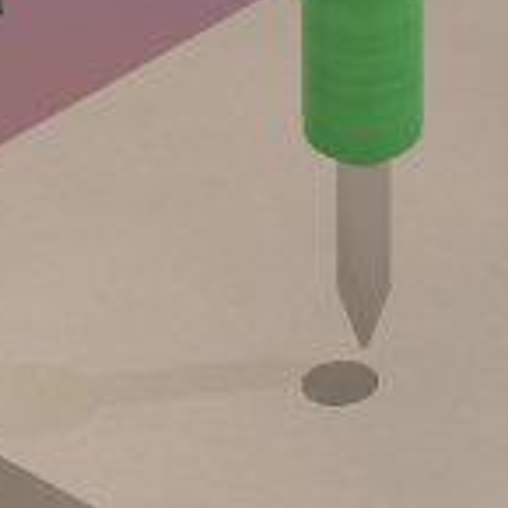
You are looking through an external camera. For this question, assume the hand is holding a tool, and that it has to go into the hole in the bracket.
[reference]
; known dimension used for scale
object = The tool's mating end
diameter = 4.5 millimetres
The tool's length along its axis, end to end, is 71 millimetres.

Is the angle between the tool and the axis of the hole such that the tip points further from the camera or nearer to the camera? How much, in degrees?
8° further
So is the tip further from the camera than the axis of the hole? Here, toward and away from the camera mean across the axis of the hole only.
Yes
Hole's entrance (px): (339, 383)
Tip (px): (364, 345)
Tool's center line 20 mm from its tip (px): (363, 170)
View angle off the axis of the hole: 55°
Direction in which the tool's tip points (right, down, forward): [-0.08, 0.78, 0.62]
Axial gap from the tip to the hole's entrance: 2 mm
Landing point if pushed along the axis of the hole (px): (365, 362)
